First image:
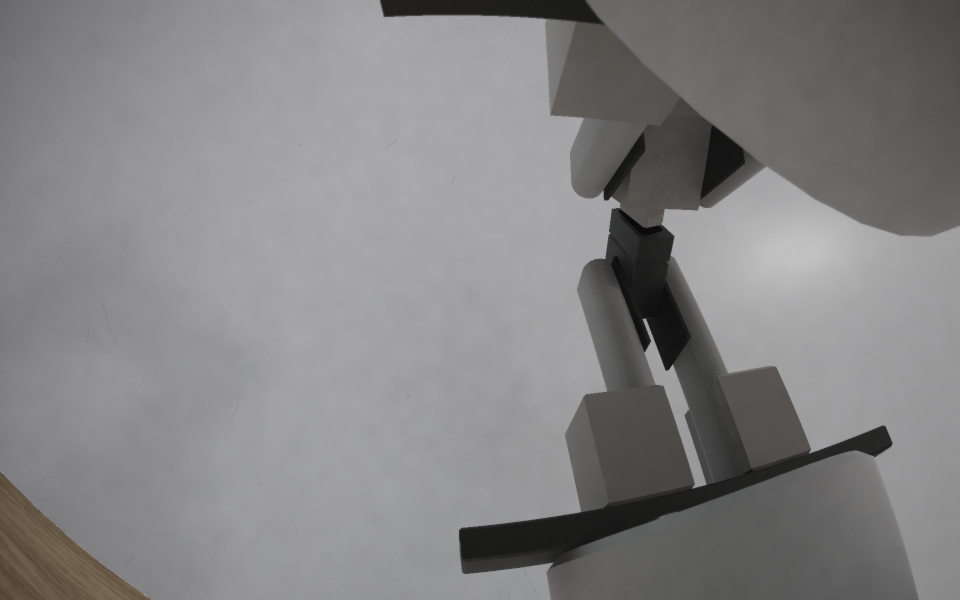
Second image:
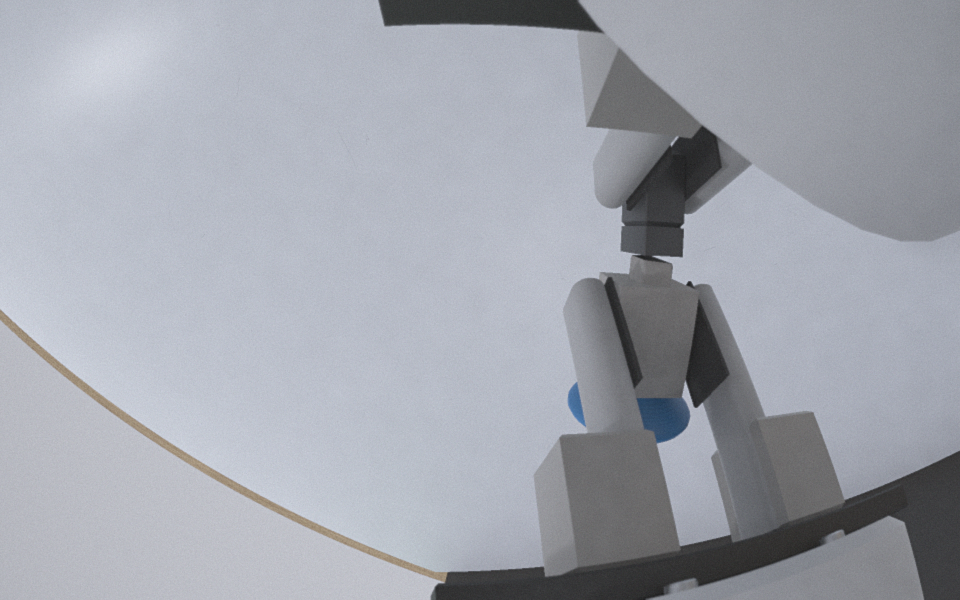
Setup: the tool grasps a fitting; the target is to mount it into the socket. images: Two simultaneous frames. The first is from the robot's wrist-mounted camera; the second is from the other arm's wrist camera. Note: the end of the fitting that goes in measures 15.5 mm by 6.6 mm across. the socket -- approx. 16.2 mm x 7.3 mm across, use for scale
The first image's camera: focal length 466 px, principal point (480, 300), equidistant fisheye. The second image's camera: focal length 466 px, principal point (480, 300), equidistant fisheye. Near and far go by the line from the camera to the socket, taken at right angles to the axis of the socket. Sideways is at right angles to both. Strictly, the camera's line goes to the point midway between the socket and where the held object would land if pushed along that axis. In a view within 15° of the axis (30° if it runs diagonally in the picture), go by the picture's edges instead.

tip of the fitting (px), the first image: (642, 217)
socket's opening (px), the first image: (641, 221)
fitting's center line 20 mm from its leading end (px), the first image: (652, 139)
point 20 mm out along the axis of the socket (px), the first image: (652, 144)
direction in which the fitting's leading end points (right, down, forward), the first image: [-0.02, 0.88, 0.47]
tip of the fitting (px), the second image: (649, 258)
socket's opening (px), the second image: (649, 254)
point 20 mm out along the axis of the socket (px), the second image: (644, 335)
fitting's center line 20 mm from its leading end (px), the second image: (639, 338)
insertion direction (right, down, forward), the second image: [0.02, -0.99, -0.15]
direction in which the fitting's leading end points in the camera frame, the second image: [0.05, -0.97, -0.22]
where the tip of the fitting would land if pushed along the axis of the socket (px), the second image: (649, 254)
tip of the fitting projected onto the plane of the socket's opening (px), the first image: (641, 221)
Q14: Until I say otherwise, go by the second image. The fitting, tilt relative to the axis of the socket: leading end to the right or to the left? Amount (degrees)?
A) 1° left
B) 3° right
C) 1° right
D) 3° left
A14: B
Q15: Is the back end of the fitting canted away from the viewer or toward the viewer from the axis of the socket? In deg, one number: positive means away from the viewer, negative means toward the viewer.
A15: 3
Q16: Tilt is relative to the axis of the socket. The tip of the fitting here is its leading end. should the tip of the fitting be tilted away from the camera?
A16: yes
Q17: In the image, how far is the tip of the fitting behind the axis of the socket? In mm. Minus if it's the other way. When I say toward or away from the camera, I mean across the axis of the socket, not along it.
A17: 0.0
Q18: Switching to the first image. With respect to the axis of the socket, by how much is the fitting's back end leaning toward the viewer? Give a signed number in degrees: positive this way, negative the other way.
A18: -4
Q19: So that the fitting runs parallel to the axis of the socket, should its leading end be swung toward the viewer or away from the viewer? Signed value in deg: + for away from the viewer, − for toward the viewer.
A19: 4
